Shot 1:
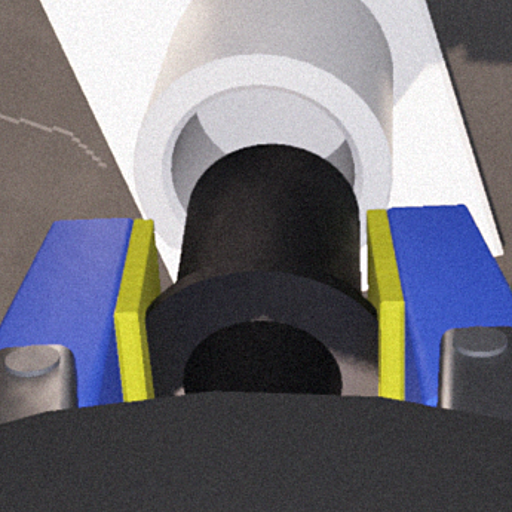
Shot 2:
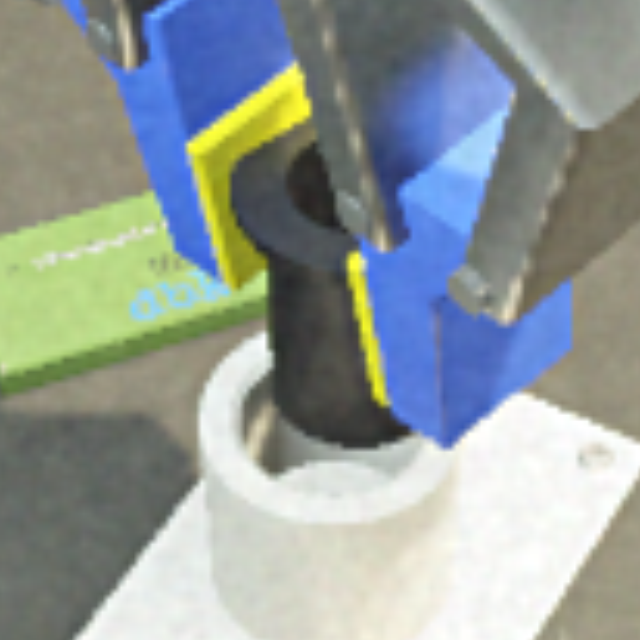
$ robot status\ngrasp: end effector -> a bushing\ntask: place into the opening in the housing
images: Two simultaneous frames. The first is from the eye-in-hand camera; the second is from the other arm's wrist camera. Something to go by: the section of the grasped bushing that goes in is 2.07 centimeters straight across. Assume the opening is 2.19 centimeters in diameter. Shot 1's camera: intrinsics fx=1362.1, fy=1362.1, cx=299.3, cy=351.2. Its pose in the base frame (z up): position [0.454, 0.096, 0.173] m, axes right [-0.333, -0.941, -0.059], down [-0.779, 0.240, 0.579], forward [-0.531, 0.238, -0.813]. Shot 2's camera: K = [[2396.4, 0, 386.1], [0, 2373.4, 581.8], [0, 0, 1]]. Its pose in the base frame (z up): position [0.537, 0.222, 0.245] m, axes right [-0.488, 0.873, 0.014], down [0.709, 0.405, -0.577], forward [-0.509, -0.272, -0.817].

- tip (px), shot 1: (273, 219)
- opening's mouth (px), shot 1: (262, 178)
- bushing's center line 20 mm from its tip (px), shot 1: (267, 319)
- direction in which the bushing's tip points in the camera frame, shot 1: [0.02, -0.61, 0.79]
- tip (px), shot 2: (359, 382)
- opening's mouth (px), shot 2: (333, 415)
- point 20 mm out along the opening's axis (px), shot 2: (332, 299)
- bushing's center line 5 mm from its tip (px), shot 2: (359, 352)
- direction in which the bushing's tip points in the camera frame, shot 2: [-0.02, 0.62, 0.78]
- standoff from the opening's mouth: 0.7 mm
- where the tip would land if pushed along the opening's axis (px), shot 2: (359, 386)
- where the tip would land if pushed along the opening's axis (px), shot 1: (274, 216)
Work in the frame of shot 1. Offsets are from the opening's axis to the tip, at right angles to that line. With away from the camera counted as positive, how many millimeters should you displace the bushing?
-4.9 mm
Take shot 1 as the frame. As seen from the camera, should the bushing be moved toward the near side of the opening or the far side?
near
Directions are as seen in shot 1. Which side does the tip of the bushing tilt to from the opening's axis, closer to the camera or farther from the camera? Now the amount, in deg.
2° closer
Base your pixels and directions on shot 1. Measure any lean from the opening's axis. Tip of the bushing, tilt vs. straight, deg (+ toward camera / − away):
2°
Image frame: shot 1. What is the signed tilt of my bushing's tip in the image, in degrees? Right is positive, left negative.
-3°
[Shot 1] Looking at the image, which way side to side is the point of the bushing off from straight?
Left
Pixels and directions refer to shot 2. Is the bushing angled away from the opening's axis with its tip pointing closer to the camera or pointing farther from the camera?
closer
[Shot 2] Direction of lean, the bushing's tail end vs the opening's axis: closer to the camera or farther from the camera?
farther
